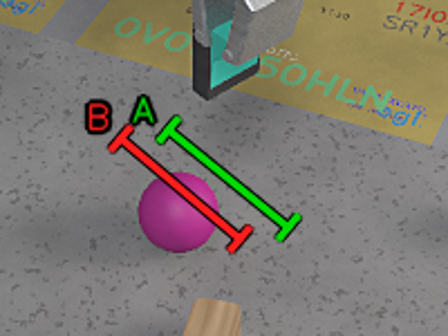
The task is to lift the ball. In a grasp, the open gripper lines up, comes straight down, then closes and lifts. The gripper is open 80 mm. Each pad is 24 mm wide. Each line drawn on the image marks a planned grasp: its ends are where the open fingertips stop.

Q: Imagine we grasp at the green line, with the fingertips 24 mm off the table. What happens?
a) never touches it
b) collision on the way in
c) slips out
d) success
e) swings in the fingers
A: c
